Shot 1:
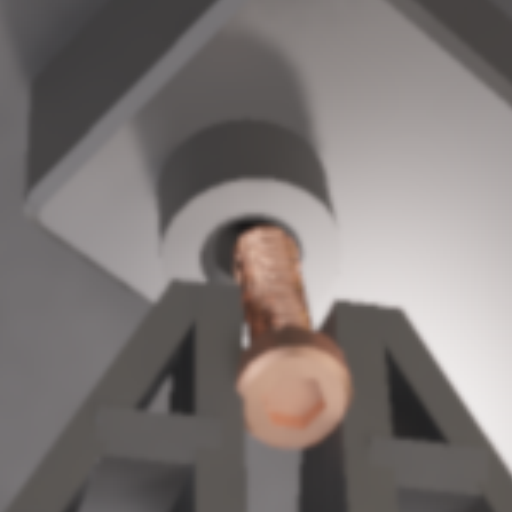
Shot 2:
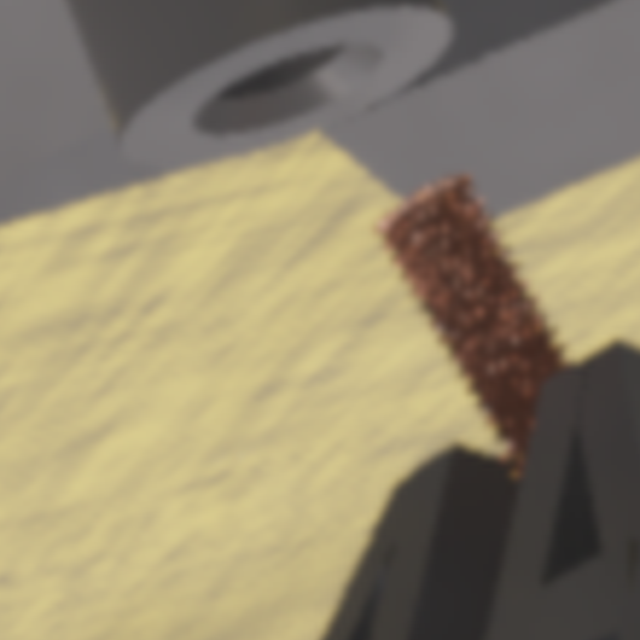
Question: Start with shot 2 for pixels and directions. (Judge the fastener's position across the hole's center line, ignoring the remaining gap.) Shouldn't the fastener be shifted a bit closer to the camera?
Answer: Yes
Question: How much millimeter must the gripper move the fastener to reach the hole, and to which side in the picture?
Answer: 3.5 mm to the left
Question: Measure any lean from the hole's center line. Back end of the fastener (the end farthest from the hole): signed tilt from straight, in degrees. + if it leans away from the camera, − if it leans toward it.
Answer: 4°
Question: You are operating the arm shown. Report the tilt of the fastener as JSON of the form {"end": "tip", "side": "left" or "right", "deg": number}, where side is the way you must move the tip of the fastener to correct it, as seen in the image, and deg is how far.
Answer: {"end": "tip", "side": "right", "deg": 8}
